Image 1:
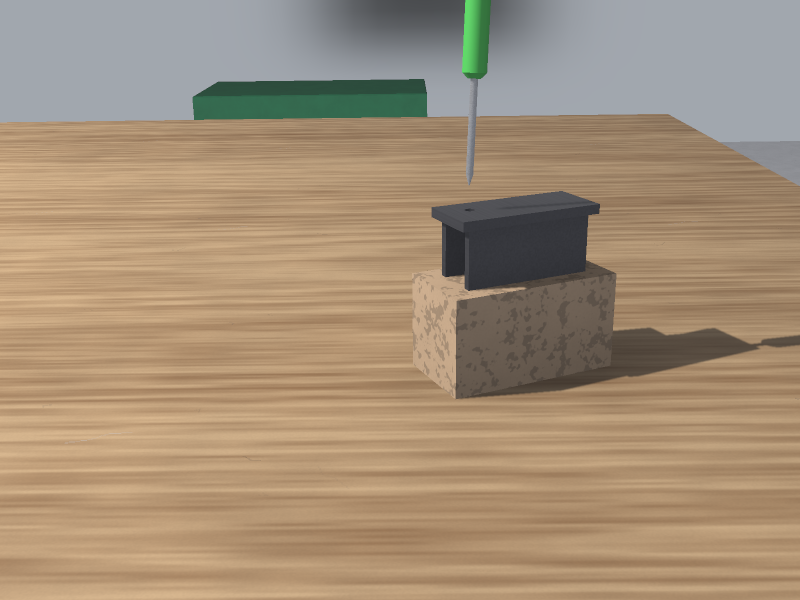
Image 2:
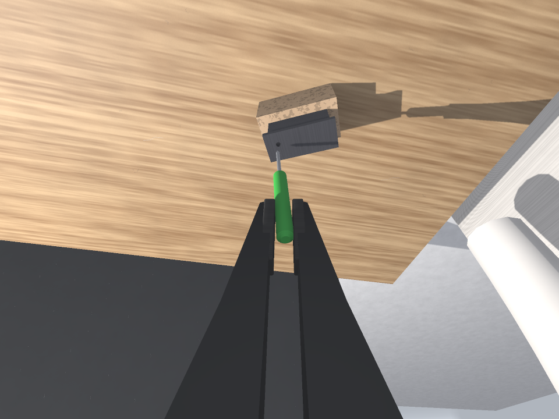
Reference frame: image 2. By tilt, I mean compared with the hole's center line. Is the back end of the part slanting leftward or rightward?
It slants rightward.
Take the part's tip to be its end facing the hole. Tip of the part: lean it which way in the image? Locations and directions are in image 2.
Right
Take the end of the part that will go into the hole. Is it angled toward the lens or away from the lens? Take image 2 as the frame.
Away from the lens
